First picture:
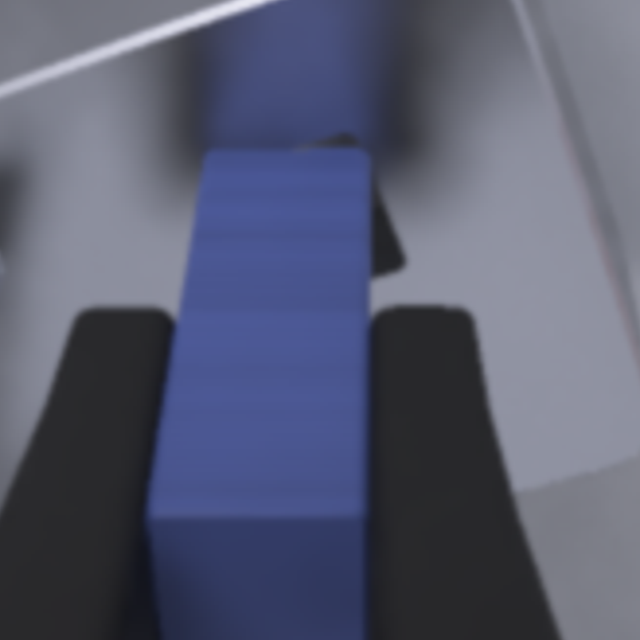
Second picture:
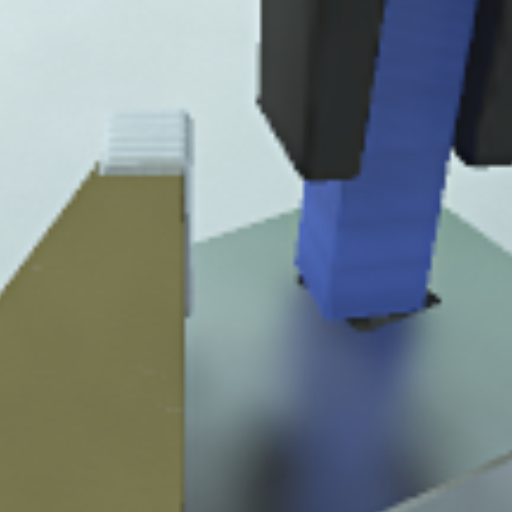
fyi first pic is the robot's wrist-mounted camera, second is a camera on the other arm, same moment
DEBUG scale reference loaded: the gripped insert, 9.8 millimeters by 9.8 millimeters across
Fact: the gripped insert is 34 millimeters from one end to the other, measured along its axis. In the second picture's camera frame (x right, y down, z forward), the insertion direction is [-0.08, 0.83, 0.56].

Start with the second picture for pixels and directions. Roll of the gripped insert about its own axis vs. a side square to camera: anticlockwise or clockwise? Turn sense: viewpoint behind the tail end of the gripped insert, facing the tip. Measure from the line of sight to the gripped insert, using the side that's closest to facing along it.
Anticlockwise
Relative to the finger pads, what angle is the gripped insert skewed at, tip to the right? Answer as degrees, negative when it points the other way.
0
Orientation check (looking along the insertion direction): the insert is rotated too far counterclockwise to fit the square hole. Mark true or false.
False
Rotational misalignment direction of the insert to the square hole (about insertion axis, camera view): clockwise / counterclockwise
clockwise
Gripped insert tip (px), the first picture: [288, 219]
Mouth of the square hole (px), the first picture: [304, 225]
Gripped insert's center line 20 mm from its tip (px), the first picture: [273, 412]
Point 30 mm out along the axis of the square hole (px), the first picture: [284, 542]
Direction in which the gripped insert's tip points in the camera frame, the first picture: [0.00, -0.62, 0.78]
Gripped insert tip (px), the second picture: [357, 286]
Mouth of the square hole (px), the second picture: [368, 290]
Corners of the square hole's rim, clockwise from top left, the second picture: [292, 278], [375, 248], [444, 301], [361, 335]
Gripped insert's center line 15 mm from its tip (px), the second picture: [378, 149]
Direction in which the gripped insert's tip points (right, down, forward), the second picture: [-0.08, 0.83, 0.56]
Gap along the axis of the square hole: 0.1 mm
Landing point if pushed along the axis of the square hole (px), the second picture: [357, 288]
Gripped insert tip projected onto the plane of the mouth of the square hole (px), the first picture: [288, 218]
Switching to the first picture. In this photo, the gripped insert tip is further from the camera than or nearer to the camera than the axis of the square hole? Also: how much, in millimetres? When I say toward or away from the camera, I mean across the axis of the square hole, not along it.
0.4 mm nearer
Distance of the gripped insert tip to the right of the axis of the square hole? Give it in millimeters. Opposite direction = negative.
-0.9
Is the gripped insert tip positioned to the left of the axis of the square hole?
Yes
